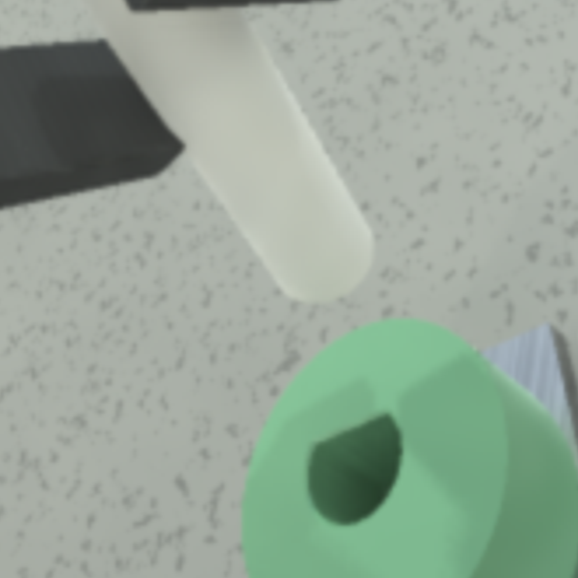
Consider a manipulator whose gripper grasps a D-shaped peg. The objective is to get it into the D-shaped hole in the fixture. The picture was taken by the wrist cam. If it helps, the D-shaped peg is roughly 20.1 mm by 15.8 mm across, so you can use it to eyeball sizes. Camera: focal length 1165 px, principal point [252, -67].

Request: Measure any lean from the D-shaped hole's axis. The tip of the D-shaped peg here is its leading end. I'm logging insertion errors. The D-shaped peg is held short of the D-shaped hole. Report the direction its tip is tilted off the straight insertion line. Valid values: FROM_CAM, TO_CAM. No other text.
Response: FROM_CAM

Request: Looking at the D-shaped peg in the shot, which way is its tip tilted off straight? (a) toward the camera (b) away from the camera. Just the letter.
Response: b

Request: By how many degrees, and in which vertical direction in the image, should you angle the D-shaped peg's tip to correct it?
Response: 11° up

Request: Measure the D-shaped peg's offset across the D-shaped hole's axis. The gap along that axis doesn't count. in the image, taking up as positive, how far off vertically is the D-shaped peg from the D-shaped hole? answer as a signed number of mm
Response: +28.2 mm

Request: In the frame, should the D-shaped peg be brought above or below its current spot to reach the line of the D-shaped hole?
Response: Below
